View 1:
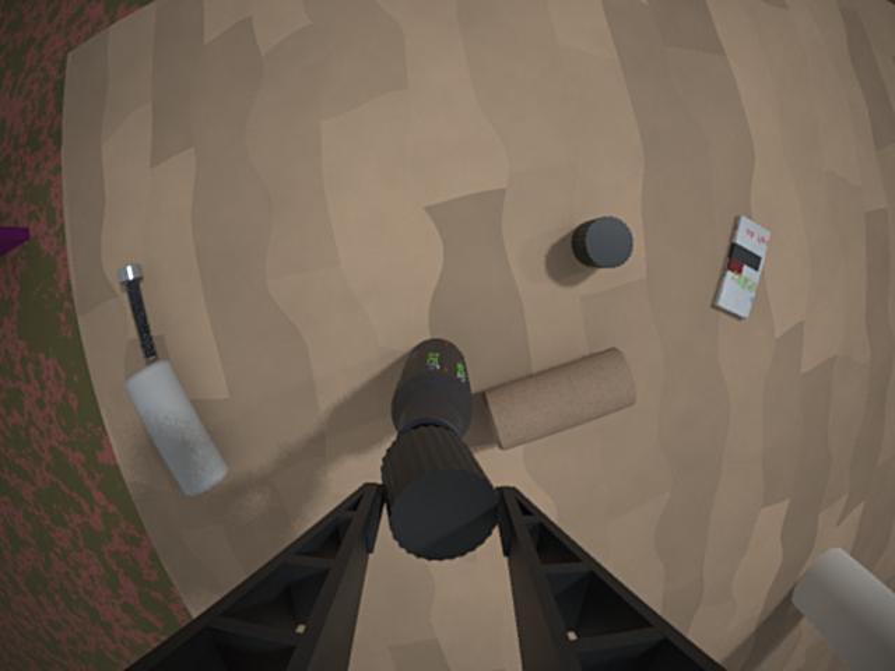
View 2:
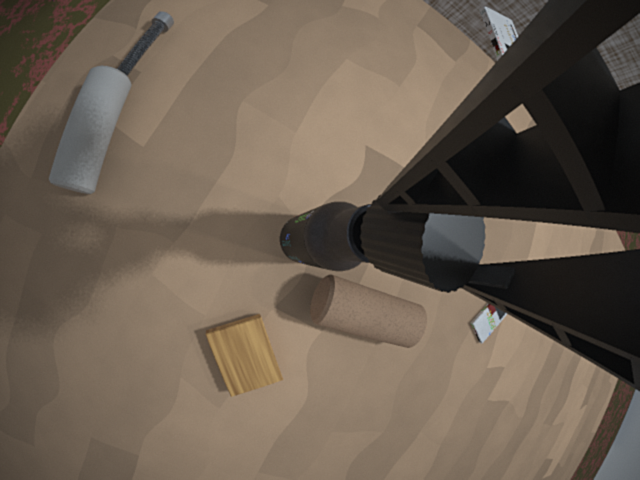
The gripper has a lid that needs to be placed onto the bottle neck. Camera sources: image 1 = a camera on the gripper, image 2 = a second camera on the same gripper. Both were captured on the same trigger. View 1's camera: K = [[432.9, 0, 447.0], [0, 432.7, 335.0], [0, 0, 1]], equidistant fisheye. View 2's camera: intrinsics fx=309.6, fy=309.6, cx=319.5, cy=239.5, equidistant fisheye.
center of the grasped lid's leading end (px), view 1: [427, 468]
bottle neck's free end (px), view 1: [428, 448]
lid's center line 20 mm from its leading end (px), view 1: [442, 509]
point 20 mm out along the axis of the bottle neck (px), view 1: [425, 482]
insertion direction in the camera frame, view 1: [0.00, -0.17, 0.99]
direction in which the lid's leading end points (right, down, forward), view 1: [-0.21, -0.17, 0.96]
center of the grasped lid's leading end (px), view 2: [394, 231]
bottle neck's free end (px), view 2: [375, 233]
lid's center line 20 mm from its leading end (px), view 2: [446, 240]
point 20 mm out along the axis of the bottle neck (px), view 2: [408, 230]
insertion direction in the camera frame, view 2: [-0.29, 0.02, 0.96]
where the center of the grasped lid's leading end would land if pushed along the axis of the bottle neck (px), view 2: [375, 233]
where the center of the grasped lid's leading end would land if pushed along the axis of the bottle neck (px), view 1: [428, 448]

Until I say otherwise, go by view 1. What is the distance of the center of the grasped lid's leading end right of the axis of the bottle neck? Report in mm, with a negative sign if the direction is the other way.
0.1
